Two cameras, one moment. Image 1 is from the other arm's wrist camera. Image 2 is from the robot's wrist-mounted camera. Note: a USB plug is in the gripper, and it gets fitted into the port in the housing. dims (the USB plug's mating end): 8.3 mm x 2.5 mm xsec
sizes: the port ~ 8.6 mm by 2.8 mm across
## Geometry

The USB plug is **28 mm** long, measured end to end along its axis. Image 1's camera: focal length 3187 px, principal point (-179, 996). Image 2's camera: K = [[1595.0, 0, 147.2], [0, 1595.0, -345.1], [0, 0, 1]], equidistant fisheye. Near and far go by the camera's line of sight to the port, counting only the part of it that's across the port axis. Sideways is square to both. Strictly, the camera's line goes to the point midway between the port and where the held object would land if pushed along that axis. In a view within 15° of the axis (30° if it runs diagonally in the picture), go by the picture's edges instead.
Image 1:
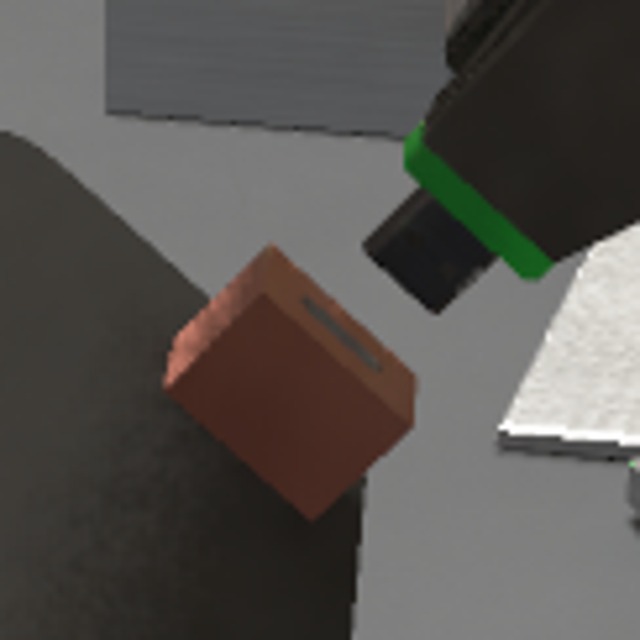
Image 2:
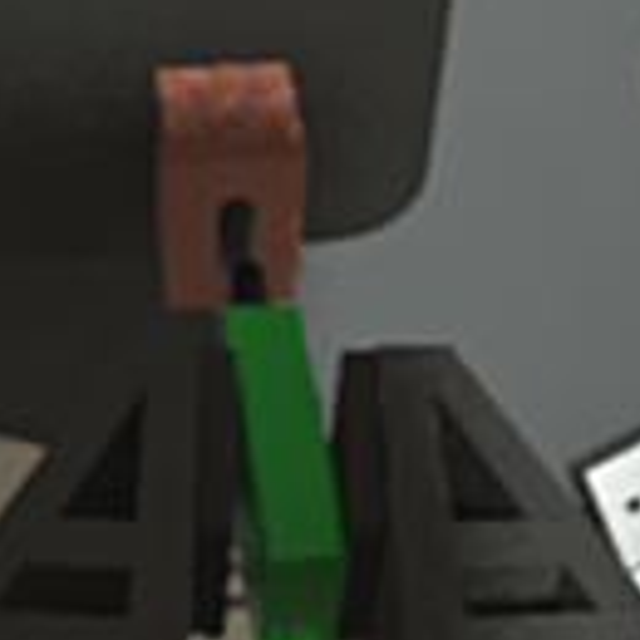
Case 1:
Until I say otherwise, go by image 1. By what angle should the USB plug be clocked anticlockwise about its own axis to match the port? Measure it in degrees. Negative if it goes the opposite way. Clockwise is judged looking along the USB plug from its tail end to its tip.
0
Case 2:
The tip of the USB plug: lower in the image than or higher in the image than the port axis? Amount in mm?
0.0 mm
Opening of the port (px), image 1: (341, 334)
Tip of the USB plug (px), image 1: (399, 279)
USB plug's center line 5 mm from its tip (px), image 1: (447, 233)
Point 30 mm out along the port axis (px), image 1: (636, 52)
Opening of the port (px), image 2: (235, 236)
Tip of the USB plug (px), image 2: (245, 295)
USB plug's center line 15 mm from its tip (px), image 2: (272, 455)
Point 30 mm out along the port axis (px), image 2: (290, 562)
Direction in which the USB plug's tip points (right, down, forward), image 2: [-0.08, -0.42, 0.90]
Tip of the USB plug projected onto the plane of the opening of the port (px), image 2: (235, 237)
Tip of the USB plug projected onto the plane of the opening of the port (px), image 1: (342, 334)
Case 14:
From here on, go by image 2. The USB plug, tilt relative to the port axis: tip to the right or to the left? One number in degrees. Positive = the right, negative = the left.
0
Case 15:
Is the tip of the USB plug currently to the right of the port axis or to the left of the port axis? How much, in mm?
0.0 mm
